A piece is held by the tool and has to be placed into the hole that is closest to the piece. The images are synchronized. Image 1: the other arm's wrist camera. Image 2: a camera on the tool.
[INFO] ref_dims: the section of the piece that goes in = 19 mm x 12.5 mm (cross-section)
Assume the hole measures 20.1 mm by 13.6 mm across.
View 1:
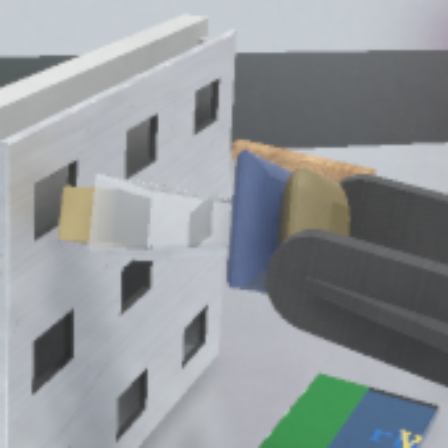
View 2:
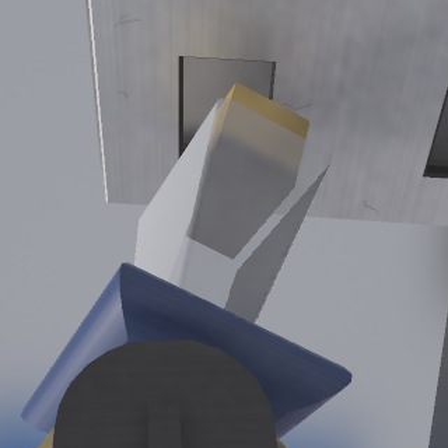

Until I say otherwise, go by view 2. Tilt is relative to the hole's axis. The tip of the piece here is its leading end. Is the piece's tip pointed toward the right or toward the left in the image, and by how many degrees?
Toward the right, 7.7°
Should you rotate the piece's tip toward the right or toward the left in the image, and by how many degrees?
Toward the left, 7.7°
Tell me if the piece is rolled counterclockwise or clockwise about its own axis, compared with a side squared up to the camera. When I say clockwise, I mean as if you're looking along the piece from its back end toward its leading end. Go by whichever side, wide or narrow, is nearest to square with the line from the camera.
Clockwise
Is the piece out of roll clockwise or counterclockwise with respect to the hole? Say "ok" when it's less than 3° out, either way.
Clockwise
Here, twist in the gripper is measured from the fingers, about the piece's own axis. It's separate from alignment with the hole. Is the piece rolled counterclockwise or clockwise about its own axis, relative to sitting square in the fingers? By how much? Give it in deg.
Clockwise, 24.7°
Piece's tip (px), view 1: (78, 216)
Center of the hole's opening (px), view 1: (56, 199)
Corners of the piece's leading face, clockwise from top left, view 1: (63, 187), (97, 197), (92, 244), (57, 237)
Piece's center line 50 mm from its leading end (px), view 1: (273, 227)
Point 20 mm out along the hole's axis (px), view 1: (130, 214)
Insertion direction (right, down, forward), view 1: [-0.92, -0.13, 0.36]
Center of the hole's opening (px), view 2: (224, 114)
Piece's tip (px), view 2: (244, 139)
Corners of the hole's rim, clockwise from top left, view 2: (182, 59), (272, 64), (263, 164), (181, 158)
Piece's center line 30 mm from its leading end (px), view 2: (202, 285)
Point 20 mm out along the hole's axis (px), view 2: (215, 204)
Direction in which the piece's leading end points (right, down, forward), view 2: [0.23, -0.79, 0.57]
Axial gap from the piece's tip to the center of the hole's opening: 6 mm
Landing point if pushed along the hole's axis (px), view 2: (246, 113)
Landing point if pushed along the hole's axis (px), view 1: (56, 212)
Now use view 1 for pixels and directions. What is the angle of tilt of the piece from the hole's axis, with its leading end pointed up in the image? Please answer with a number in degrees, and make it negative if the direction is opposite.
-7.1
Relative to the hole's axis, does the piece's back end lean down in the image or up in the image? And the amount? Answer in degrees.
Up, 7.1°
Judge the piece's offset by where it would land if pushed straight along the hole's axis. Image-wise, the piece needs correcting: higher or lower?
Higher
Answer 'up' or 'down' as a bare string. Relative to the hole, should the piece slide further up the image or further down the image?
up
